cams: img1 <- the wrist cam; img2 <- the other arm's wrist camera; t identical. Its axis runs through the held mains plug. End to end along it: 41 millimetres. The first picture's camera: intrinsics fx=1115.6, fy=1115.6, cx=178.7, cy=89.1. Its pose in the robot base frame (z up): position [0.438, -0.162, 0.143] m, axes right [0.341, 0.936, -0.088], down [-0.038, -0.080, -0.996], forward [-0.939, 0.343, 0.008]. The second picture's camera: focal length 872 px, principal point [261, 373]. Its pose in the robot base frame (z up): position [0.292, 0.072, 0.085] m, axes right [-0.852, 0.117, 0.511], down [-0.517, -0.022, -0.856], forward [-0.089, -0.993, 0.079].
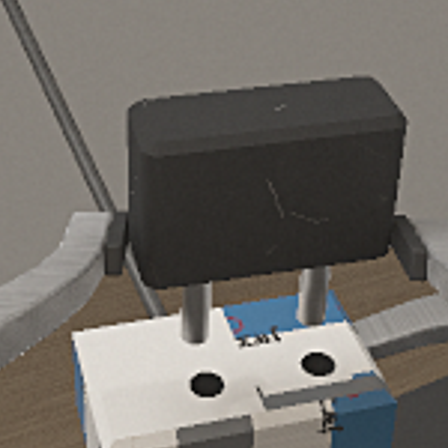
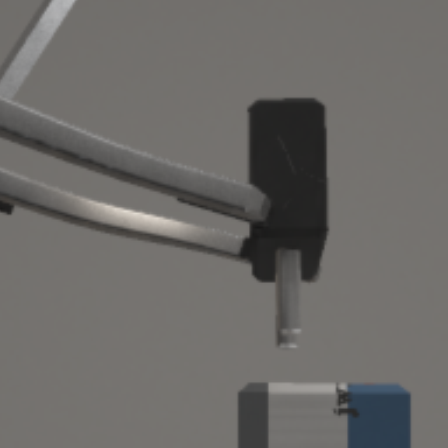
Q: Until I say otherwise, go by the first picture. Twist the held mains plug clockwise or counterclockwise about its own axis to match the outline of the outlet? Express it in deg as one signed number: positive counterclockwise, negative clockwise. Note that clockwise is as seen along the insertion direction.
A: 2

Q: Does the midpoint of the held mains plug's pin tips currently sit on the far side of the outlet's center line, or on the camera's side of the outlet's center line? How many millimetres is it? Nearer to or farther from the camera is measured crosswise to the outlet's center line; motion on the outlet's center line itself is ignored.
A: camera's side, 0.8 mm

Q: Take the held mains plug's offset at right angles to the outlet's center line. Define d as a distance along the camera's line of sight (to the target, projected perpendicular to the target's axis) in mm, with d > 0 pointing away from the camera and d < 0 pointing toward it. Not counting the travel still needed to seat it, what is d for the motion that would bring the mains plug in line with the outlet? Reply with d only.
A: 0.8

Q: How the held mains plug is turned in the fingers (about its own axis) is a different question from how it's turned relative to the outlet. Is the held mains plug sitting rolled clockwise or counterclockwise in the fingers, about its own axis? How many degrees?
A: counterclockwise, 14 deg

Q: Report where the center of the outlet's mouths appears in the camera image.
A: [263, 374]

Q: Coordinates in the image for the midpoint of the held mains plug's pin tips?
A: [253, 328]

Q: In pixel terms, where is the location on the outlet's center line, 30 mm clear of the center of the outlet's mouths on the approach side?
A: [271, 225]

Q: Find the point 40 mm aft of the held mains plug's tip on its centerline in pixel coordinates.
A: [266, 112]

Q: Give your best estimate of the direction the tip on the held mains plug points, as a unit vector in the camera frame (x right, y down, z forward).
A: [-0.01, 0.86, 0.51]

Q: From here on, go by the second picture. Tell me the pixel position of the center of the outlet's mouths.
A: [289, 393]

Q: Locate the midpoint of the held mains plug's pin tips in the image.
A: [288, 341]

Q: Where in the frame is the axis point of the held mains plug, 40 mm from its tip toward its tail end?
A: [284, 140]

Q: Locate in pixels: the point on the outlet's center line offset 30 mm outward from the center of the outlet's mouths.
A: [288, 238]

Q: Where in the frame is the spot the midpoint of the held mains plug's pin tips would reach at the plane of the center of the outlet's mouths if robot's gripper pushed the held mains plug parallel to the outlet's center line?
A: [288, 394]

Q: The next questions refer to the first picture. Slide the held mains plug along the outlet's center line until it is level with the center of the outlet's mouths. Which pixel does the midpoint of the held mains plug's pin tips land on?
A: [251, 376]
